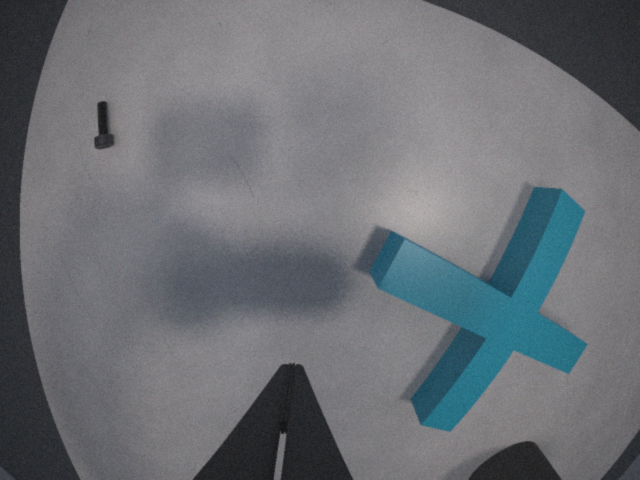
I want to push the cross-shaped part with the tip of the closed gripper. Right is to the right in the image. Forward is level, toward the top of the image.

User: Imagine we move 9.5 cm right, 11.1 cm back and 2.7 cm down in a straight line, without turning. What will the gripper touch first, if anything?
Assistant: Nothing
